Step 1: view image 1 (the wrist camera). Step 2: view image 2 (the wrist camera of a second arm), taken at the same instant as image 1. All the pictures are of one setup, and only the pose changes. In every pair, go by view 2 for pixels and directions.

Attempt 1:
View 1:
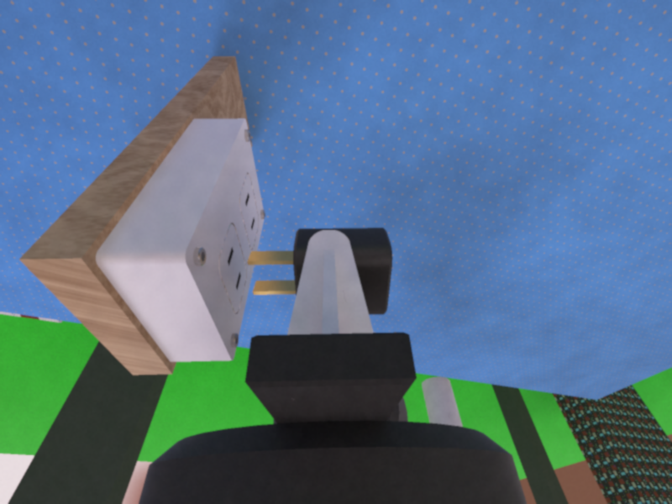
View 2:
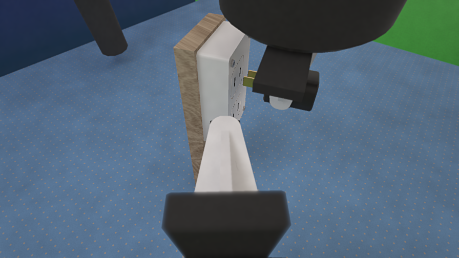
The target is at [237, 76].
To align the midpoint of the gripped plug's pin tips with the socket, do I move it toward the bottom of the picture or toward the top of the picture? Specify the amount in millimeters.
down, 0.7 mm
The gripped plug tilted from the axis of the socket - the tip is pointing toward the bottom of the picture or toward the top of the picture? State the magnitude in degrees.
down, 0.1 degrees

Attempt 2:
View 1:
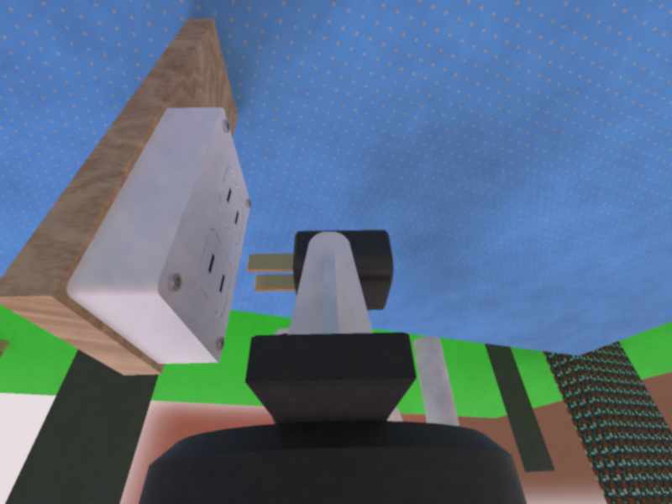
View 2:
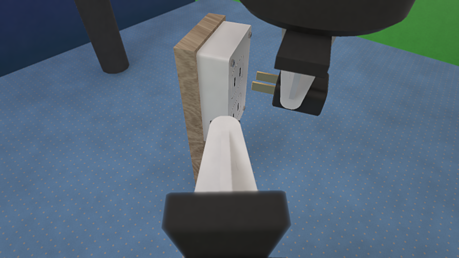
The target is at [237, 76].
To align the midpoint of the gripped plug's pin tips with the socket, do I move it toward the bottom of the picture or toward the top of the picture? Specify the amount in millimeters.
0.0 mm
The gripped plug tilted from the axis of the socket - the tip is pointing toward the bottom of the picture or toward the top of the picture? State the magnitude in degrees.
0.0 degrees

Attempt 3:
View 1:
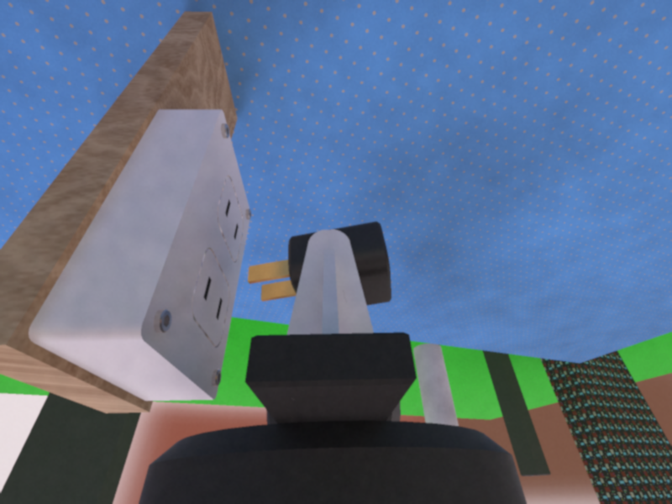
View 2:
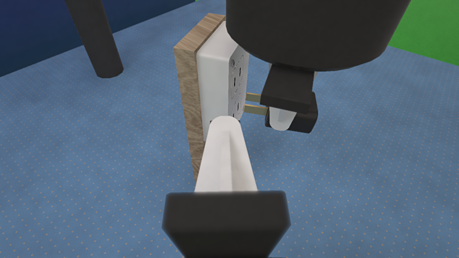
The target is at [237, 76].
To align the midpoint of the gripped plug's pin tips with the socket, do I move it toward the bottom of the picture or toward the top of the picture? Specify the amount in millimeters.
up, 15.8 mm
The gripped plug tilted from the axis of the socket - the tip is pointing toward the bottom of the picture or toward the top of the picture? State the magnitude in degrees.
down, 3.3 degrees

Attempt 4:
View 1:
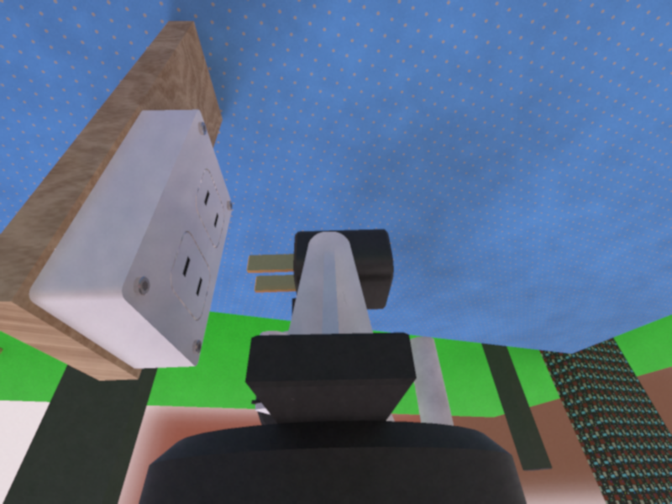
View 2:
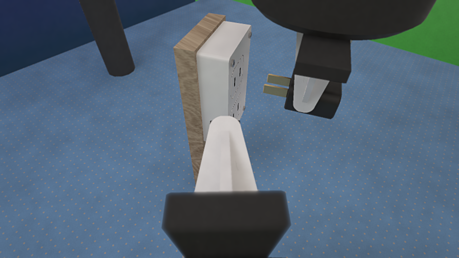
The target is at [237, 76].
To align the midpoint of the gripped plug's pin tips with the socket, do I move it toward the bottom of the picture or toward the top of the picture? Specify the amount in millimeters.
up, 0.2 mm
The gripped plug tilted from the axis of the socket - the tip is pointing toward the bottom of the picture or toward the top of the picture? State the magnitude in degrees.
0.0 degrees

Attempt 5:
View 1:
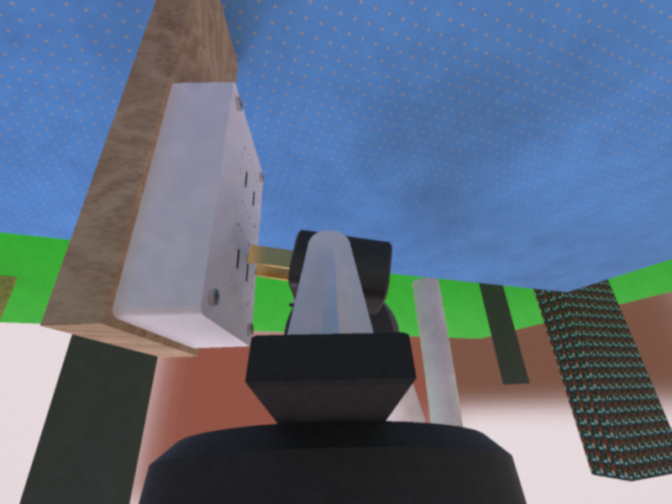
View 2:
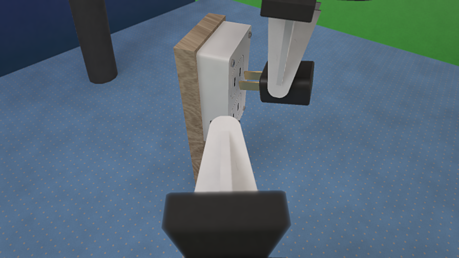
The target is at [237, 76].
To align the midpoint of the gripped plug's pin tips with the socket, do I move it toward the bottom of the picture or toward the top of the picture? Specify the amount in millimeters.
up, 1.5 mm
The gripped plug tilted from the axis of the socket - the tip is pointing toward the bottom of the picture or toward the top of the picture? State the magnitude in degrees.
down, 8.6 degrees
